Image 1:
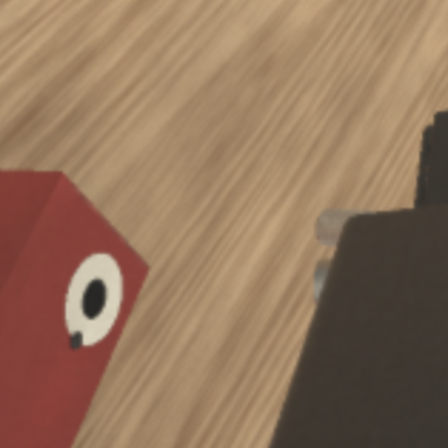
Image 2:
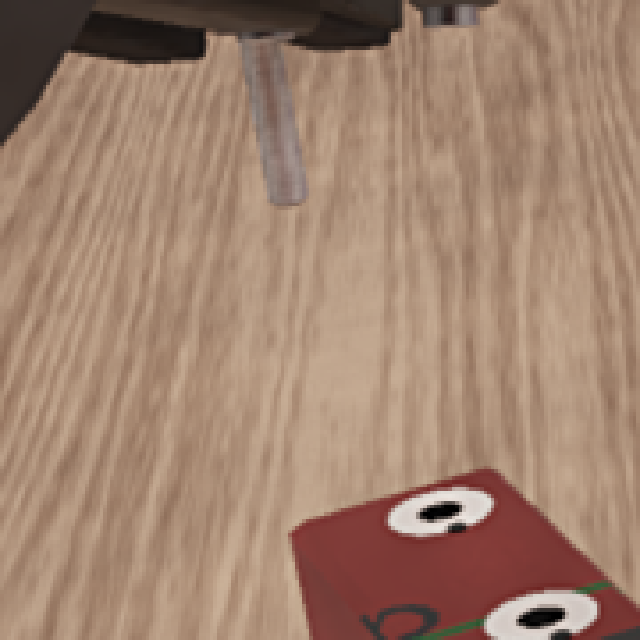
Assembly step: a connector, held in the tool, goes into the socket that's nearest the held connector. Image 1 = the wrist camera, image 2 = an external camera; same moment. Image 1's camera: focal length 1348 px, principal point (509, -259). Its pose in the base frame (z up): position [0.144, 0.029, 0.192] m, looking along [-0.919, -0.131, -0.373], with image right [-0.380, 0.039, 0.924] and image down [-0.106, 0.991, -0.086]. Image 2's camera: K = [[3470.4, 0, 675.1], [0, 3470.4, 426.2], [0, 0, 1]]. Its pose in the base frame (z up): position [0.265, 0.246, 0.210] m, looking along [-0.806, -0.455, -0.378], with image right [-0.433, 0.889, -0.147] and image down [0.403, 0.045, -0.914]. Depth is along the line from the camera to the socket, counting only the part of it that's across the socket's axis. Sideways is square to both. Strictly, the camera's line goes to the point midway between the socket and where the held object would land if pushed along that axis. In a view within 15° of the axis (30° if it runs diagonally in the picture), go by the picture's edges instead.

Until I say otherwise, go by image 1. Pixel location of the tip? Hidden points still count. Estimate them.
(320, 226)
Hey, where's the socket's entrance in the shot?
(94, 298)
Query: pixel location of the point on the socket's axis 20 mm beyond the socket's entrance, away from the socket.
(234, 310)
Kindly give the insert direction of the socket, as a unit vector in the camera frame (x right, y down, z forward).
[-0.92, 0.09, 0.37]
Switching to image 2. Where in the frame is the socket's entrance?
(440, 512)
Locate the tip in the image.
(289, 203)
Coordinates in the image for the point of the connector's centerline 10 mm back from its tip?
(271, 102)
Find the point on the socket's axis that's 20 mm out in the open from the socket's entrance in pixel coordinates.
(403, 321)
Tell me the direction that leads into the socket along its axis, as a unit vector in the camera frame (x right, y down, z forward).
[0.15, 0.91, 0.38]
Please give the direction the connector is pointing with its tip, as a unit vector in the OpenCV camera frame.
[0.13, 0.92, 0.36]
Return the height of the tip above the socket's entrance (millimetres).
32.0 mm
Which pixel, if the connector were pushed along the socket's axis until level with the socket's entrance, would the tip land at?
(351, 508)
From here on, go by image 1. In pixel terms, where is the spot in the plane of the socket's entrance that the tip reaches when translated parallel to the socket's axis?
(92, 214)
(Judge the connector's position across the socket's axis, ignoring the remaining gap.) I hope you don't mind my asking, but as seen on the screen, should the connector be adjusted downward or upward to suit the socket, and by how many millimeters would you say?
Downward, 9.5 mm
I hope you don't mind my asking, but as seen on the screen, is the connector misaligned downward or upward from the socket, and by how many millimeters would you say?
Upward, 9.5 mm
